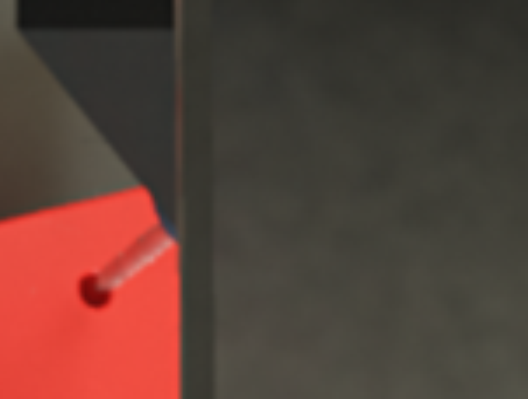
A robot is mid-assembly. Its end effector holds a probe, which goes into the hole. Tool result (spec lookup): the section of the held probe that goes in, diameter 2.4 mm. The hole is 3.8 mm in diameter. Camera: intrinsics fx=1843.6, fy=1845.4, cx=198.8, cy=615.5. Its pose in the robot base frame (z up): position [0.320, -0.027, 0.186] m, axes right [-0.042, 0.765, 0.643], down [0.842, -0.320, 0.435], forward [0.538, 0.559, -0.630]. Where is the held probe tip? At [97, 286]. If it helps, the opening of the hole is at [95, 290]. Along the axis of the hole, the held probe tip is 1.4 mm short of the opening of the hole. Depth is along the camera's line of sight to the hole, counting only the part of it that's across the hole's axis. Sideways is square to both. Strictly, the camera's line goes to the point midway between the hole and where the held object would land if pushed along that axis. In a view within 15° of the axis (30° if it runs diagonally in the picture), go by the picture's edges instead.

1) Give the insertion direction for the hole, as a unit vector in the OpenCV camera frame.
[-0.56, 0.11, 0.82]
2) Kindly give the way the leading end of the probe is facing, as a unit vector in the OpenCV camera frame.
[-0.39, 0.11, 0.91]
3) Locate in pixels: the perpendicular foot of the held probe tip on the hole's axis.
[102, 286]
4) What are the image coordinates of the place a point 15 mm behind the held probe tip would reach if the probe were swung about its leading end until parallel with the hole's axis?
[180, 244]
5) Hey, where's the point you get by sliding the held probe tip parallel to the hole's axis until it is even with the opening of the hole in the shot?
[90, 290]
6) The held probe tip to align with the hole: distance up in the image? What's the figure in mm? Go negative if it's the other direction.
-0.2
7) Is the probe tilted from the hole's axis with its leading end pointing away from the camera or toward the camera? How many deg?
Away, 9.3°
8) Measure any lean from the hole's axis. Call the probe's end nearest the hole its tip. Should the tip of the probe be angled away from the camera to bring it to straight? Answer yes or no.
no
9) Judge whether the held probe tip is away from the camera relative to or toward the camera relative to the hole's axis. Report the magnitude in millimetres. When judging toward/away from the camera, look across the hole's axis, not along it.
Toward, 0.5 mm
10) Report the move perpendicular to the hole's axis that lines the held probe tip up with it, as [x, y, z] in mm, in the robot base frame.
[0.1, 0.5, 0.1]
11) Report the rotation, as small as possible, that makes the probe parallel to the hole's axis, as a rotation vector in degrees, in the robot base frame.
[-8, 4, -6]
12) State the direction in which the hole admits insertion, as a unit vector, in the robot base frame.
[0.56, 0.00, -0.83]
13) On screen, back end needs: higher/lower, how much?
Lower, 5.1°
